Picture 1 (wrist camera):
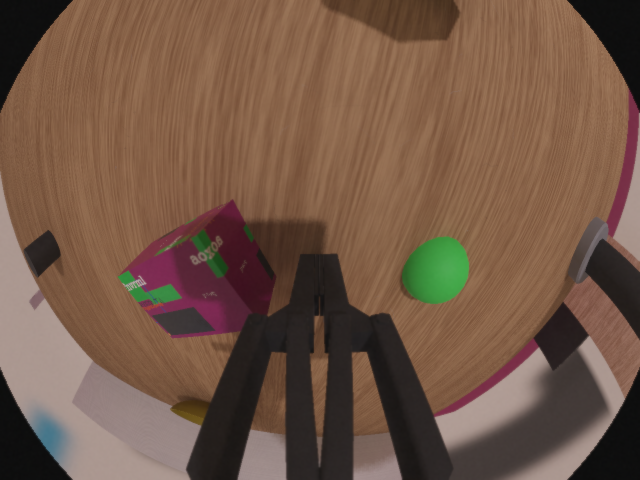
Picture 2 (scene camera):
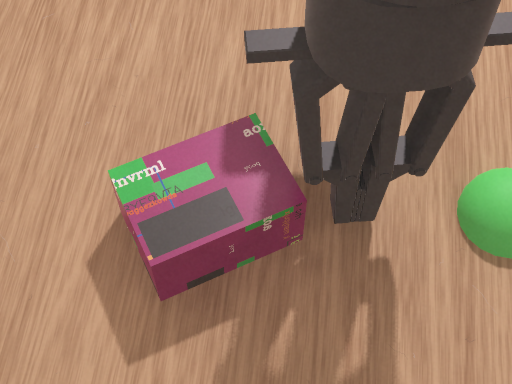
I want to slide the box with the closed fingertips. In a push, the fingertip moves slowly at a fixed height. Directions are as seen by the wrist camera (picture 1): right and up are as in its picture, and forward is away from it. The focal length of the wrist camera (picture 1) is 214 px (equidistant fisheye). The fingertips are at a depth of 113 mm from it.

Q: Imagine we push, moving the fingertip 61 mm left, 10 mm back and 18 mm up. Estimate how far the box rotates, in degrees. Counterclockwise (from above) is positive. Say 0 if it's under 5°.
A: 25
